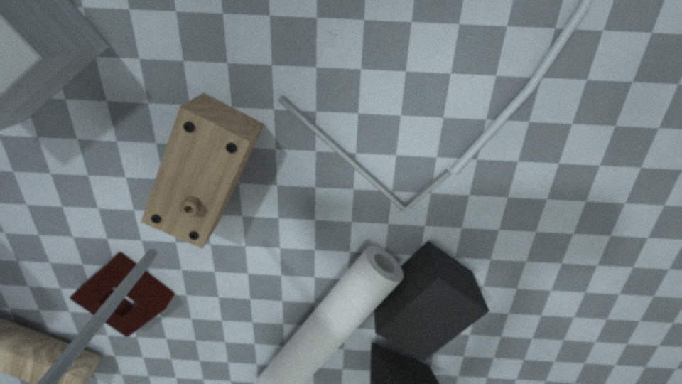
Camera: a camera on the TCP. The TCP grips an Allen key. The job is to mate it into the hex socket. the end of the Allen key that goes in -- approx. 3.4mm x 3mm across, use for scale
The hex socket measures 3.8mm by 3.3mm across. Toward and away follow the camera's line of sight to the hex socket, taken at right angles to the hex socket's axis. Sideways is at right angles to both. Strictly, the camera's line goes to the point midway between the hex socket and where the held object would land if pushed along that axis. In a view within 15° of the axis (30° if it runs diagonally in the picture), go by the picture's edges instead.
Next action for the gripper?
It's lined up and straight, so push it straight in.
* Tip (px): (153, 252)
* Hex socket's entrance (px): (188, 209)
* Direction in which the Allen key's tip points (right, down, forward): [0.04, -0.46, 0.89]
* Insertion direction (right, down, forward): [0.04, -0.46, 0.89]
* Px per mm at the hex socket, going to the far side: 2.1
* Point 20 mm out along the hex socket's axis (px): (165, 238)
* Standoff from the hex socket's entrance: 2.85 cm
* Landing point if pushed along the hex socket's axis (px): (188, 209)
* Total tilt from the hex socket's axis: 0 degrees
